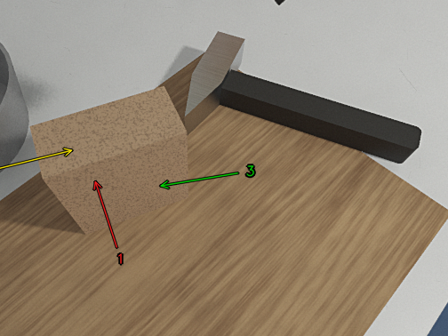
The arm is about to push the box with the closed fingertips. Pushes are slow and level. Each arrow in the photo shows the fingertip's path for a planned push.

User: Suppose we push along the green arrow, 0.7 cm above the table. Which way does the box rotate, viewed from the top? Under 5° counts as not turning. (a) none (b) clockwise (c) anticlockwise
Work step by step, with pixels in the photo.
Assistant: The push goes from [238, 173] to [161, 185].
In the photo, it goes mostly left.
The center of mass is at [121, 167]. Projected to the push's height, it's at [129, 191].
The push's line passes through the center of mass.
Pushing left, through the center of mass, slides it with almost no turn.
Answer: a
